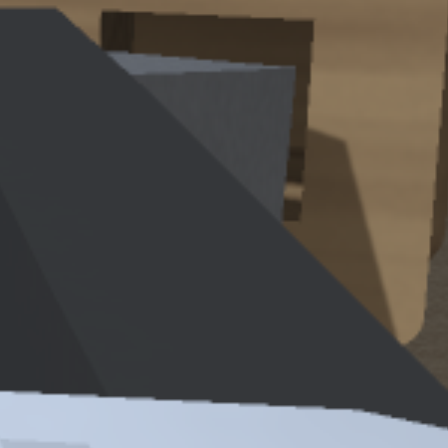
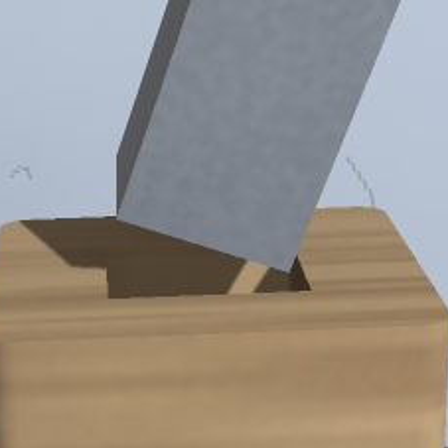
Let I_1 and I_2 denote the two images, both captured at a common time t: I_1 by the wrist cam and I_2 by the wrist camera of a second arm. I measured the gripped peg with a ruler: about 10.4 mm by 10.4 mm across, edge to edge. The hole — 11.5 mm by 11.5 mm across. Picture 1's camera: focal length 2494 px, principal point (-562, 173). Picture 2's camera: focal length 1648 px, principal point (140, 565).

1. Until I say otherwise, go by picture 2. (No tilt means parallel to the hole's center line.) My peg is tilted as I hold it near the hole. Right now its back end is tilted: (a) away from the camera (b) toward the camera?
b
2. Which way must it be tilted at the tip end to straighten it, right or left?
right
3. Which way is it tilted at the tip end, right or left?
left
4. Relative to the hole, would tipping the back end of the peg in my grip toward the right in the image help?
No
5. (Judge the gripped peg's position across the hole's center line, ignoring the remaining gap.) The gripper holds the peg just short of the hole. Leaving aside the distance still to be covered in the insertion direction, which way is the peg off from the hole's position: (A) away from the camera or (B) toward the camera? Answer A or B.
A
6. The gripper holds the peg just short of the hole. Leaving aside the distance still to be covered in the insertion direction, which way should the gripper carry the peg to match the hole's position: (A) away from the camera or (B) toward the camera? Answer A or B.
B
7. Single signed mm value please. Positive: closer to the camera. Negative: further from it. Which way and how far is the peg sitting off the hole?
-1.6
